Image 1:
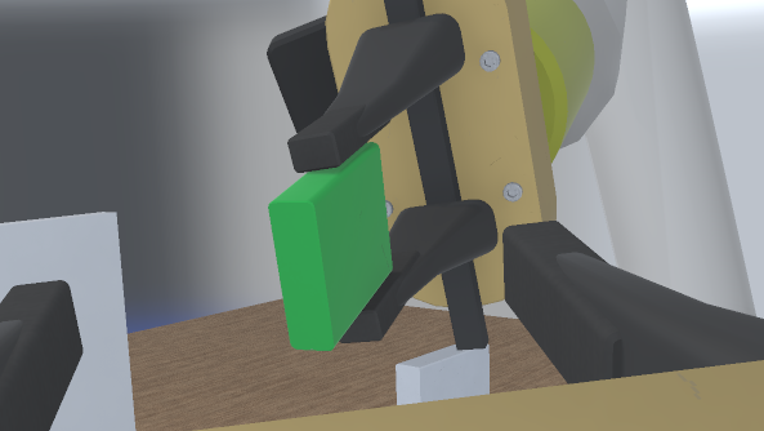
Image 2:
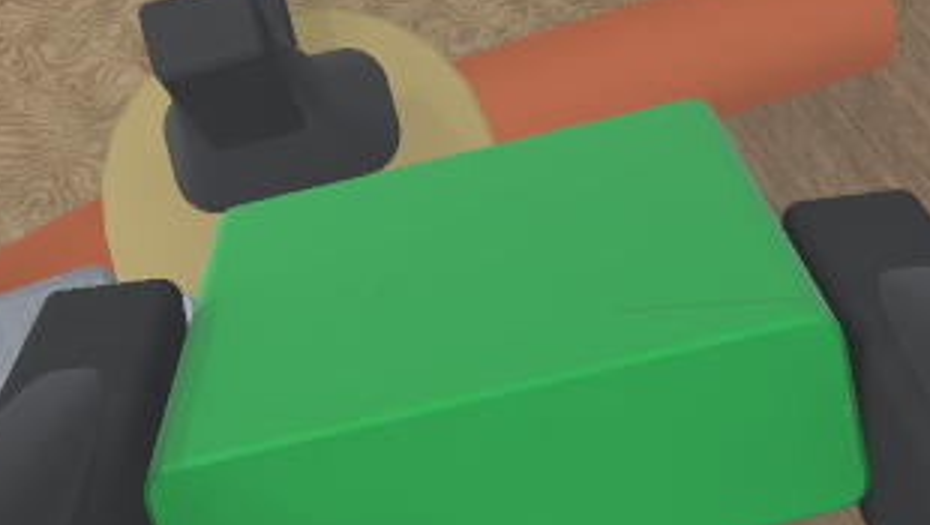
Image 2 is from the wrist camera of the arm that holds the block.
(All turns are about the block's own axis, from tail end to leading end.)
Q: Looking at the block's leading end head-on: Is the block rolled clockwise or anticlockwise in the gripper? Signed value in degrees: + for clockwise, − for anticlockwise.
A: 7

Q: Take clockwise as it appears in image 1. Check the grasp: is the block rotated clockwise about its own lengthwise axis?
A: Yes
